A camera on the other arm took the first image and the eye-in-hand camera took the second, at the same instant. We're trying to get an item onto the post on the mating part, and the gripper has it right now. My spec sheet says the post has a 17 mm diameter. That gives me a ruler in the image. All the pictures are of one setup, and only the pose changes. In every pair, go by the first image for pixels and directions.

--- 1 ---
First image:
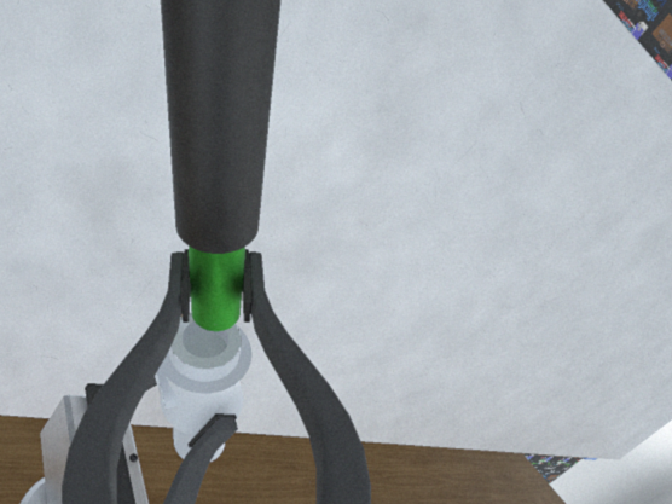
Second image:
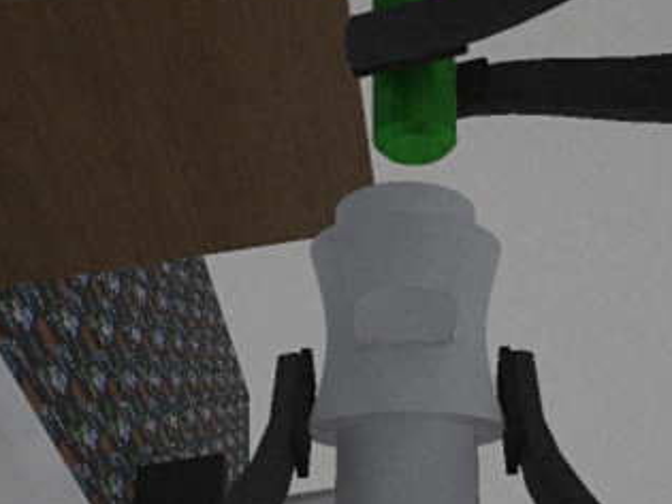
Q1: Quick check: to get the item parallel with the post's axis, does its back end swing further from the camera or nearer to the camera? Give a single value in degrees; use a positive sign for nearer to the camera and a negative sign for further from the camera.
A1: 0
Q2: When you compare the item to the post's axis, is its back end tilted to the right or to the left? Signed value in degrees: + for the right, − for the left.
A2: -2
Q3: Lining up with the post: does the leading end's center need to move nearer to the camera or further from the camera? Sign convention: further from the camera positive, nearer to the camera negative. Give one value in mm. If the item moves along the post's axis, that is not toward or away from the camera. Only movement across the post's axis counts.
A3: -1
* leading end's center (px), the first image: (205, 338)

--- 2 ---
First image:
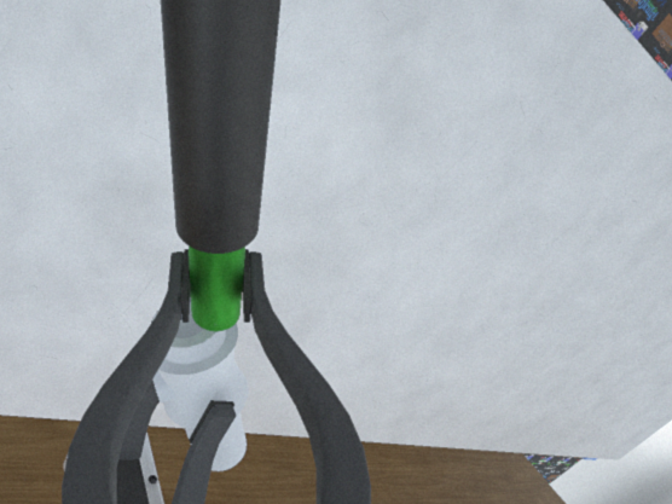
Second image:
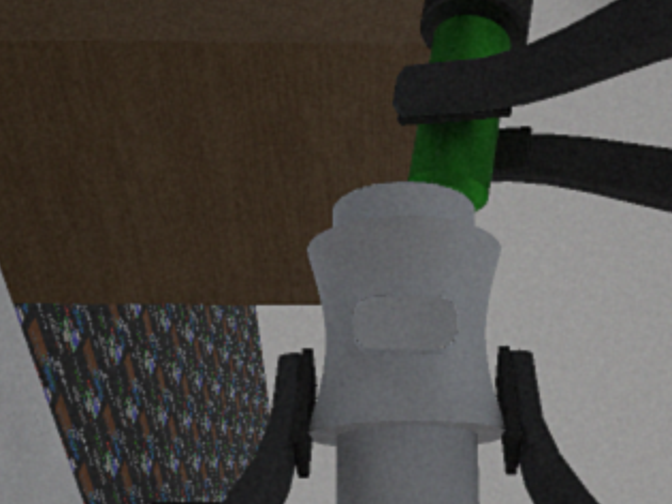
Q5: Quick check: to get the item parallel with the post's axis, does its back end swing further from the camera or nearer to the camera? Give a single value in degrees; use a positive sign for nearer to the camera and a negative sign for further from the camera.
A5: -8
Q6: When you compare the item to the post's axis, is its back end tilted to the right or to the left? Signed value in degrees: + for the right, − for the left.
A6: 9
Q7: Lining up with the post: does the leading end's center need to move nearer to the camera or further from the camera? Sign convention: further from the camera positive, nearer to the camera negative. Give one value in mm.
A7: -5
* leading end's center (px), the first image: (186, 320)
